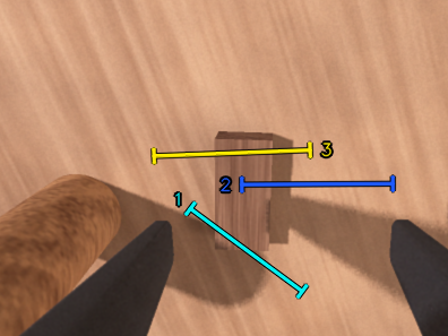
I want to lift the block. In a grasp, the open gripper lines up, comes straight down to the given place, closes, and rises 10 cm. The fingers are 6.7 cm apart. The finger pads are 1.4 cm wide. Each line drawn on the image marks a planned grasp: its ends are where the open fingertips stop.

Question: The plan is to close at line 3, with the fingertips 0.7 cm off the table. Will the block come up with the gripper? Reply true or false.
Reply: true
